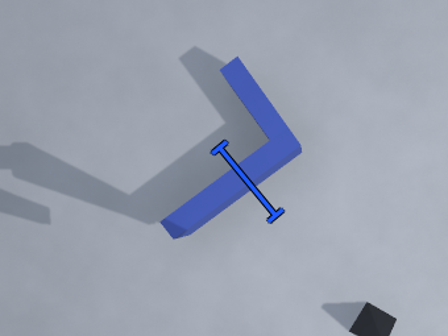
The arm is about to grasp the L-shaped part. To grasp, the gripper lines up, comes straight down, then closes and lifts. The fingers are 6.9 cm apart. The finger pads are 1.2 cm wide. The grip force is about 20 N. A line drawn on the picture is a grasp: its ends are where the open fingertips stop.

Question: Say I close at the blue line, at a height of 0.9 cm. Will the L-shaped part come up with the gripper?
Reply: Yes
